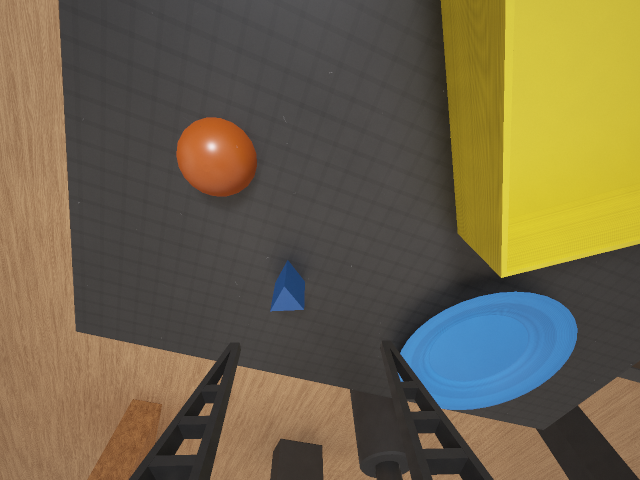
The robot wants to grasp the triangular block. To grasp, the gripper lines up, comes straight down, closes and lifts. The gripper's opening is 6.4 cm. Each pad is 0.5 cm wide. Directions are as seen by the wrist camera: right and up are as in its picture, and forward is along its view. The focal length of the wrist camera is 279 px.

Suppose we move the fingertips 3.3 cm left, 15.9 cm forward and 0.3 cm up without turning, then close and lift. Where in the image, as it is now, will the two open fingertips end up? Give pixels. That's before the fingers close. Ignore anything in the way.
[252, 284] and [315, 284]

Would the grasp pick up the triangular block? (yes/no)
yes
